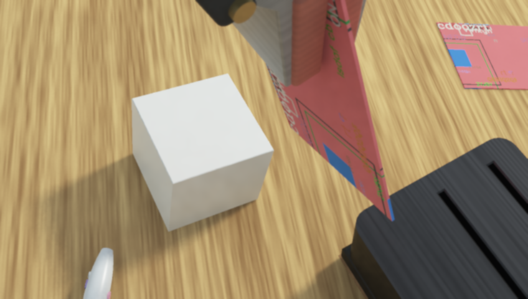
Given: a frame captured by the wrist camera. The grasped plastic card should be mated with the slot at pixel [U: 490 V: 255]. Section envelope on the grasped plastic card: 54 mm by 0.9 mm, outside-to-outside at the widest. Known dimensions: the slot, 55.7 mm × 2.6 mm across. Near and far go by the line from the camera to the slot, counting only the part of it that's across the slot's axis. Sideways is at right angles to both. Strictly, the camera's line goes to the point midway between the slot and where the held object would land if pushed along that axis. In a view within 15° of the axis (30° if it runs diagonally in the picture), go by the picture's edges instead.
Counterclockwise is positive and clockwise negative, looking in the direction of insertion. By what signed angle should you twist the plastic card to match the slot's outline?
-7°

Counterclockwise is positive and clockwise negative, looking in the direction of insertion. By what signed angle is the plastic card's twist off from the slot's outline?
+7°

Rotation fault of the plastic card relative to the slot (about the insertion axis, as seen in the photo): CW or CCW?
CCW

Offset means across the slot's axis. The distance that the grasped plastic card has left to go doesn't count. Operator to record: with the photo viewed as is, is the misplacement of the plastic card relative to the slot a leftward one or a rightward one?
Leftward

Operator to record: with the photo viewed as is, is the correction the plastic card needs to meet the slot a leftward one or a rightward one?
Rightward

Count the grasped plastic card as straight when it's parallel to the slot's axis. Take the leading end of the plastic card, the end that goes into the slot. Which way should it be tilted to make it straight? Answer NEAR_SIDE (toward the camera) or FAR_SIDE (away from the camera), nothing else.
FAR_SIDE

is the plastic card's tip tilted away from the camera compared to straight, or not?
no

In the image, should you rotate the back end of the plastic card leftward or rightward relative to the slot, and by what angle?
Rightward, 17°

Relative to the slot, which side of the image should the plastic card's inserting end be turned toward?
Left

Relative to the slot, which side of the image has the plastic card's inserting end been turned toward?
Right
